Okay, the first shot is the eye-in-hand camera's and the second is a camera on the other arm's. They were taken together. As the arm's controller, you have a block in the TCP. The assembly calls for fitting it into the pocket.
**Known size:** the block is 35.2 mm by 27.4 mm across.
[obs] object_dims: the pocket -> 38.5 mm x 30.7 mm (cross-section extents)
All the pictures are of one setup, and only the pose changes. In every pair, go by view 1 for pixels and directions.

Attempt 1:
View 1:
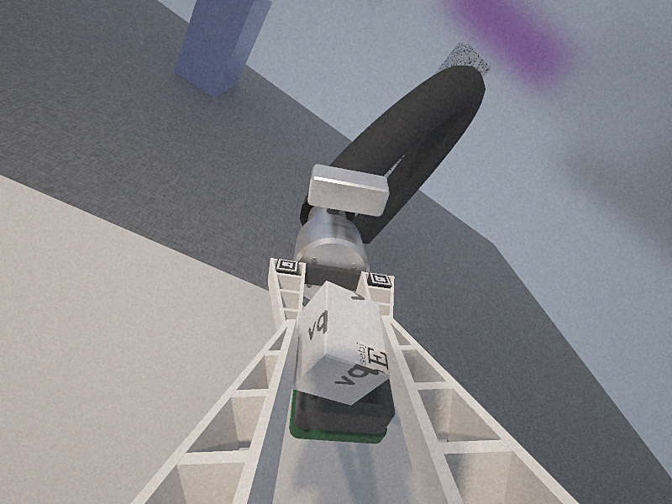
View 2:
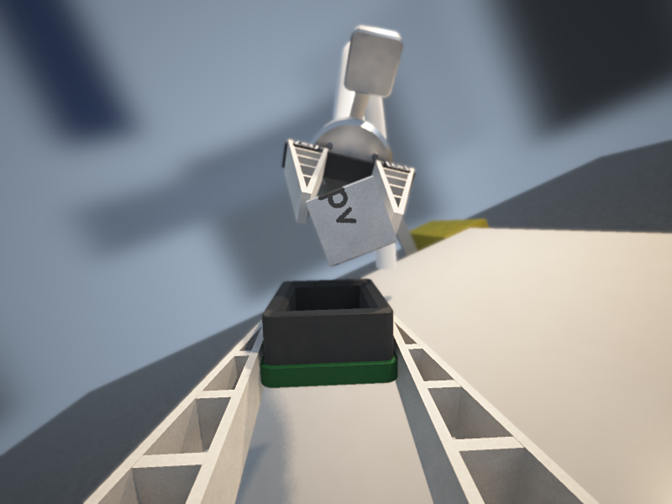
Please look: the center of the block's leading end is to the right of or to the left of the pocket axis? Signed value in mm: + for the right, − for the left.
-10.9
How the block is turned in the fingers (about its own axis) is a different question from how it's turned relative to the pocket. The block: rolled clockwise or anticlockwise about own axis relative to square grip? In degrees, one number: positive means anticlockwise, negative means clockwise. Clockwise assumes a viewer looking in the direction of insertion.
-1.6
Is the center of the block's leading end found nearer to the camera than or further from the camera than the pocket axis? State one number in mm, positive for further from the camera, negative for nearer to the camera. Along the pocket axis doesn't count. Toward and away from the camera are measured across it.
-13.8
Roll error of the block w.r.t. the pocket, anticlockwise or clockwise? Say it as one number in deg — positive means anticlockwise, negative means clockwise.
0.0
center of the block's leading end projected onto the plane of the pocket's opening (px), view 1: (316, 376)
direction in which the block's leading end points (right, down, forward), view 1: [-0.52, 0.67, 0.53]
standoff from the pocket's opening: 15.7 mm

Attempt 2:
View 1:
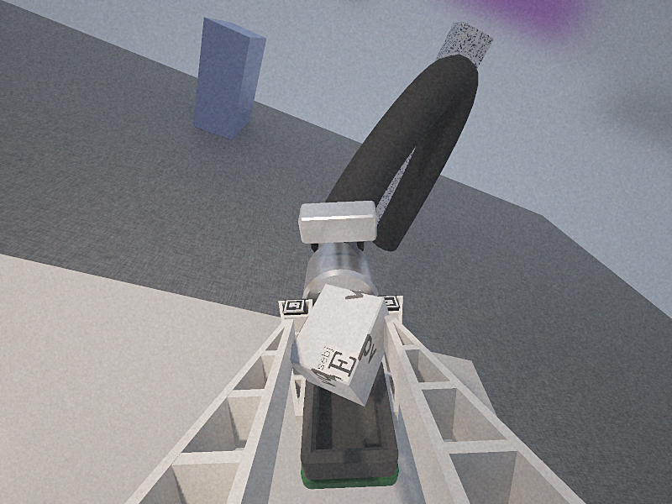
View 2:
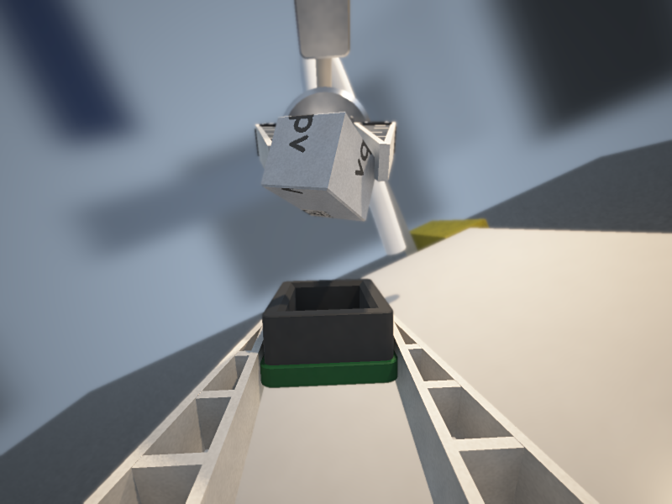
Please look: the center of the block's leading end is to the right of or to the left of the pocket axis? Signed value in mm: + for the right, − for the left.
+2.8
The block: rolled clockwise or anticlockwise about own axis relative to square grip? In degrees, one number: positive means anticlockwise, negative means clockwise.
-27.7
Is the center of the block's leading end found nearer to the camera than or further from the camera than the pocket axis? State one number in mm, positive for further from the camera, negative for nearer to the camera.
+3.3
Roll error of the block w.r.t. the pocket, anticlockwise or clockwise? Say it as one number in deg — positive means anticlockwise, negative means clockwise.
-29.4
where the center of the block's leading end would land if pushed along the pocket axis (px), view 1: (352, 397)
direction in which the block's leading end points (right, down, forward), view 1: [0.28, 0.65, 0.71]
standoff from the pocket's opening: 35.6 mm

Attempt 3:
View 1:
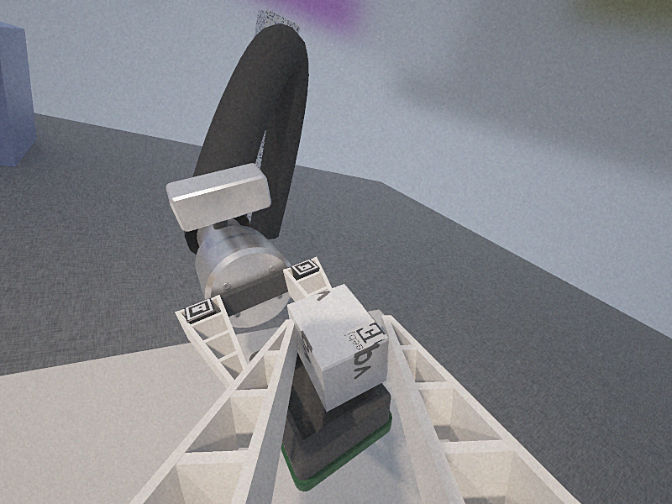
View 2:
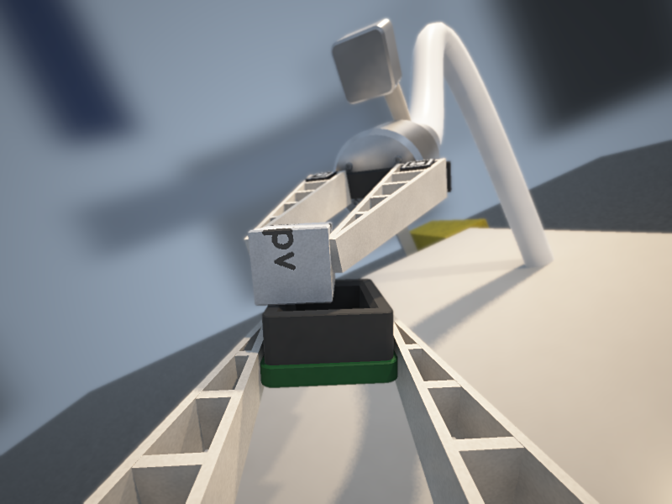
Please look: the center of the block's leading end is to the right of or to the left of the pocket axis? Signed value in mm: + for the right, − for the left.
+10.2
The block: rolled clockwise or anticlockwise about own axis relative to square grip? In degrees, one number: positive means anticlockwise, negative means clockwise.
+25.8
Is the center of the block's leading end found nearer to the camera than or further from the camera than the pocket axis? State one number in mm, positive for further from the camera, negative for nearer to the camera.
+3.9
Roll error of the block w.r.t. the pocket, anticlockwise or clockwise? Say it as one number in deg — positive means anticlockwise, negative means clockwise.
-3.8
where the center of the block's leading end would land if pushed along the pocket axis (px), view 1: (337, 363)
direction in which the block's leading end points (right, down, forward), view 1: [0.03, 0.83, 0.56]
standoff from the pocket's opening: 1.2 mm

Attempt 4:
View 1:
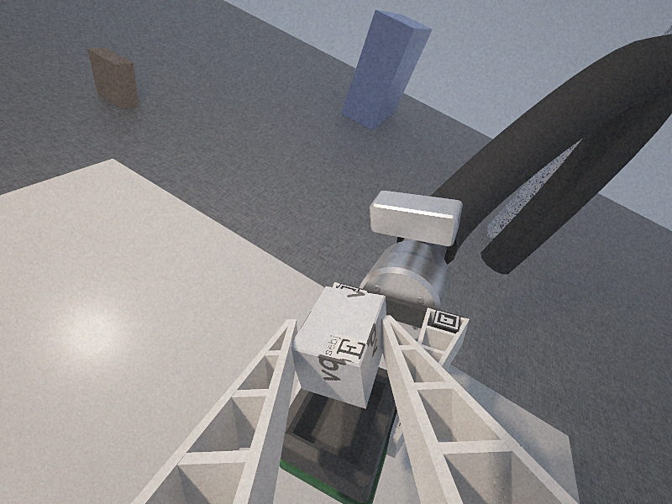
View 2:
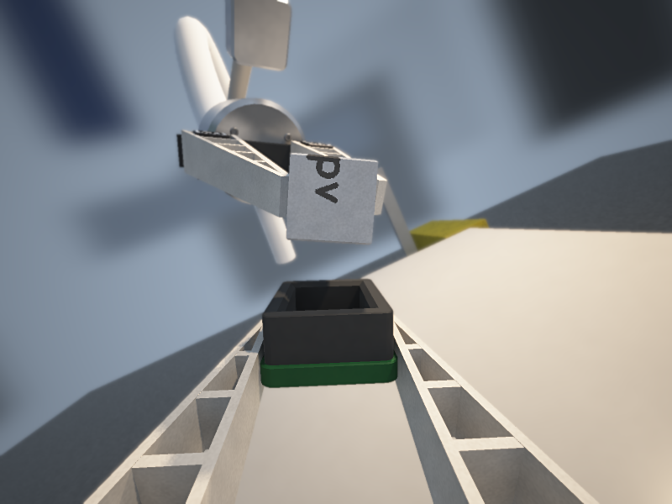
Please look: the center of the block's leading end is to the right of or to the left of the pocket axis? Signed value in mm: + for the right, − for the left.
+3.1
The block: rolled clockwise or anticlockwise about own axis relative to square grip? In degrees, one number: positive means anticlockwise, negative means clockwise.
-22.7
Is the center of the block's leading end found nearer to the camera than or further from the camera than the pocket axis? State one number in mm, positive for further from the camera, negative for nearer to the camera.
+6.6
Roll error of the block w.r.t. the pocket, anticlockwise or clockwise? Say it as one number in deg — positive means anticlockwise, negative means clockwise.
+3.5
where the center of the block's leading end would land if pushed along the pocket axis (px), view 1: (348, 390)
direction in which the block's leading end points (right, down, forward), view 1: [0.13, 0.83, 0.55]
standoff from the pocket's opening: 22.7 mm
